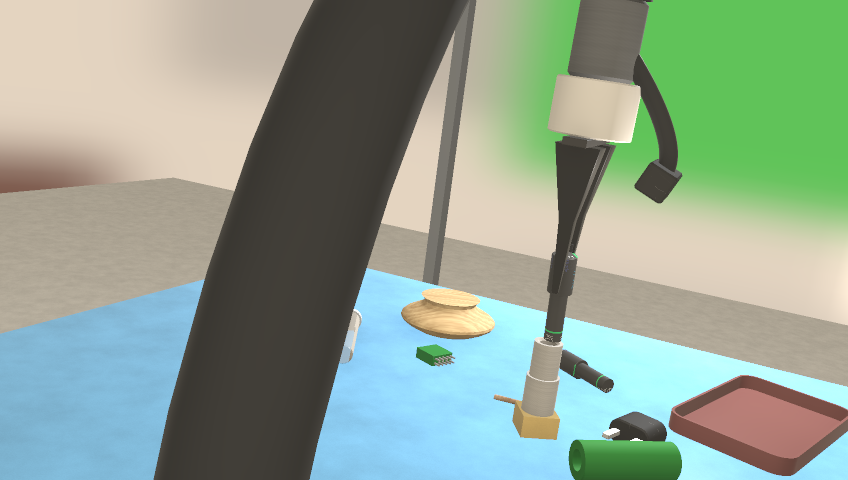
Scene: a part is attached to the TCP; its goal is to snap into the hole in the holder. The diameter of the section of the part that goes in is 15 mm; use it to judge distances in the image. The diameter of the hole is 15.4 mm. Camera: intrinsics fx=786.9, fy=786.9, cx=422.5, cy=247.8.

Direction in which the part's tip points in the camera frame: [-0.09, 0.95, 0.30]
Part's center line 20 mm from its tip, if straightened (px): (556, 316)
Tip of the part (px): (552, 338)
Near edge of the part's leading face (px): (551, 342)
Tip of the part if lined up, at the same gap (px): (549, 336)
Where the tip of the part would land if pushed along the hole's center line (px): (551, 343)
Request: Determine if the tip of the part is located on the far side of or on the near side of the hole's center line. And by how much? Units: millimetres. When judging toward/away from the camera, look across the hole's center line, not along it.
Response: Can't tell exactly from this view: probably between 7.0 mm to the near side and 6.0 mm to the far side. I'd look again from closer, or from another side.
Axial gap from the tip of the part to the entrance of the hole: 4.3 mm
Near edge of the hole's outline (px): (548, 344)
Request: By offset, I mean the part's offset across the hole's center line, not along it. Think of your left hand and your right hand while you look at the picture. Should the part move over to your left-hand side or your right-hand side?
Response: It should move over to the left-hand side.
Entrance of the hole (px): (548, 341)
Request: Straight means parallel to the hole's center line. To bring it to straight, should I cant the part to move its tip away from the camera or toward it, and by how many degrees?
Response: Tip toward the camera, 5°
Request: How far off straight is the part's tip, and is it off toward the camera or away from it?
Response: 5°, away from the camera
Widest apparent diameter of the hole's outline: 18 px
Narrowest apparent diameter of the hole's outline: 6 px
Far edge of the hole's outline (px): (549, 339)
